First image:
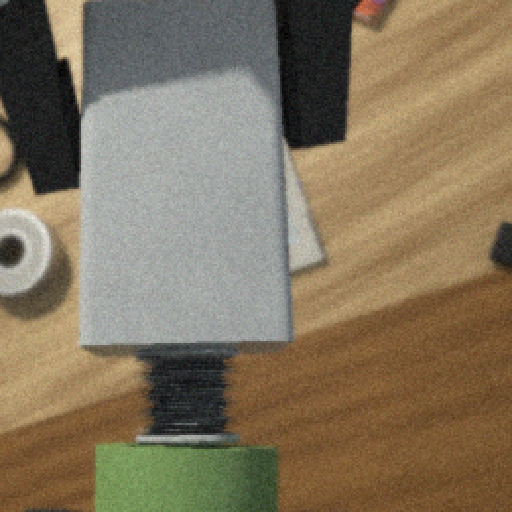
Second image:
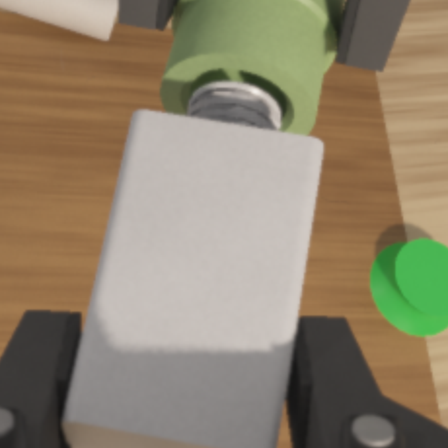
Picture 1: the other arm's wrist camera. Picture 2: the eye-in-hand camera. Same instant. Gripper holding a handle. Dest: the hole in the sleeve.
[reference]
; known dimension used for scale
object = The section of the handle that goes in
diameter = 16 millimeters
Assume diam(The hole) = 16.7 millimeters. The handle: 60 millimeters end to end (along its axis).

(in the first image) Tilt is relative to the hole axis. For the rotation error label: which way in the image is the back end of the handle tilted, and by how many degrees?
Left, 2°
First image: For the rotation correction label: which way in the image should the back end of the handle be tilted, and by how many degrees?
Right, 2°
